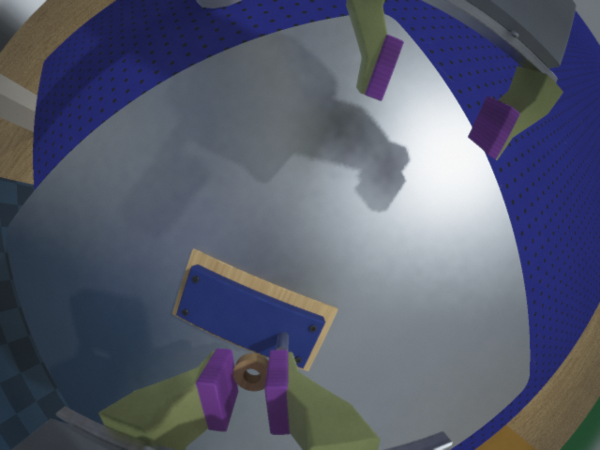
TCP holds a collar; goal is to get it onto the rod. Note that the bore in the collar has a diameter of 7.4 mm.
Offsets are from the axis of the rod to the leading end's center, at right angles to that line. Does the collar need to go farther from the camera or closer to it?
Closer to the camera, by 6.0 mm.

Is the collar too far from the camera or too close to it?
Too far from the camera, by 6.0 mm.

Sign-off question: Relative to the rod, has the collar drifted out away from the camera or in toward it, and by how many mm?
Out away from the camera, 6.0 mm

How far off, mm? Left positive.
11.2 mm

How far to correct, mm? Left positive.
-11.2 mm
